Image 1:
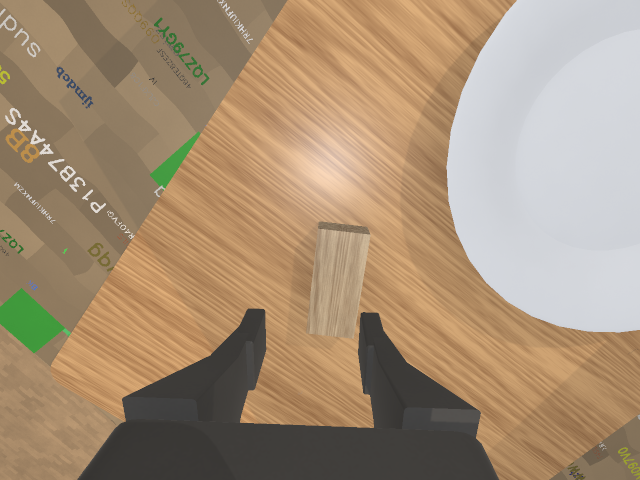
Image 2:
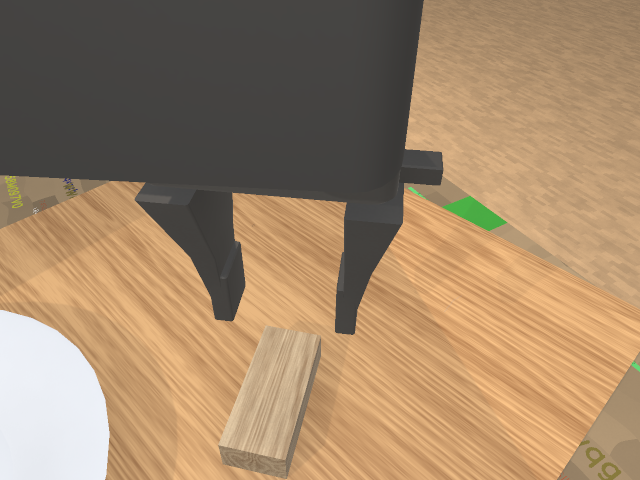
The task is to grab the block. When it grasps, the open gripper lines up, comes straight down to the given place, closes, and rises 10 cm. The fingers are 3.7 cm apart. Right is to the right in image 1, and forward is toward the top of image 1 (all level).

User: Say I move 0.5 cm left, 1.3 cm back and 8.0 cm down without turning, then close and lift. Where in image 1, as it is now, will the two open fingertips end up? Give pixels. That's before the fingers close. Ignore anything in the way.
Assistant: (281, 278) and (339, 280)

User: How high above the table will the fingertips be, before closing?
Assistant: 1.0 cm

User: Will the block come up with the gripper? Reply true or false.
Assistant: false

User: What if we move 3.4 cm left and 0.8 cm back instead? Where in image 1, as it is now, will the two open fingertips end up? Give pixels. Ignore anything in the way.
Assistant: (184, 345) and (275, 348)

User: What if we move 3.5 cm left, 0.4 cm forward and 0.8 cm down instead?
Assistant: (186, 309) and (274, 312)

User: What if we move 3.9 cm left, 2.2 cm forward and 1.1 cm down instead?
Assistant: (175, 267) and (264, 270)

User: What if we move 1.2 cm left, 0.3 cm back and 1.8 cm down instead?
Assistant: (246, 313) and (328, 316)

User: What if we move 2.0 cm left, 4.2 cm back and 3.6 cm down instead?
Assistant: (244, 361) and (313, 364)

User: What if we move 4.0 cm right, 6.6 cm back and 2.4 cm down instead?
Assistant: (357, 417) and (428, 420)
